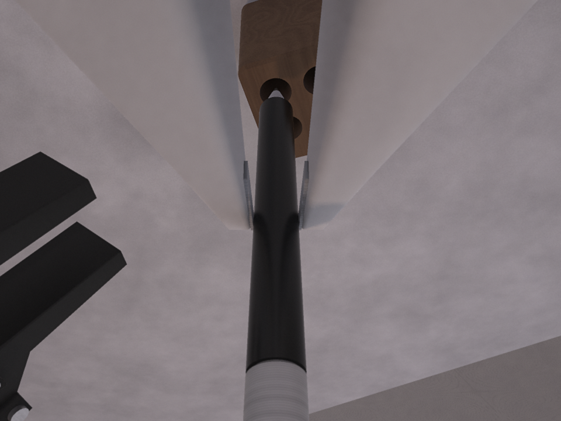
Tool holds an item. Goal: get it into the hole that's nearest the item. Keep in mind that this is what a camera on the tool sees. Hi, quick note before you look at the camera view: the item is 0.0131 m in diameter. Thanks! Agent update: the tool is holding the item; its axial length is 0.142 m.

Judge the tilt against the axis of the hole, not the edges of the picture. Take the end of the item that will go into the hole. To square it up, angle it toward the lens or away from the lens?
Toward the lens
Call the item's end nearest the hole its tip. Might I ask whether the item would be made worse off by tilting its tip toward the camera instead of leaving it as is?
No
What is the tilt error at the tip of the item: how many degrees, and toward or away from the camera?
3° away from the camera
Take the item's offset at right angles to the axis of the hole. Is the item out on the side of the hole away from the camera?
No
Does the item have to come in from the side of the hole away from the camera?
No
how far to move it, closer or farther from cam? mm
farther, 5 mm
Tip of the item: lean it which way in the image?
Left
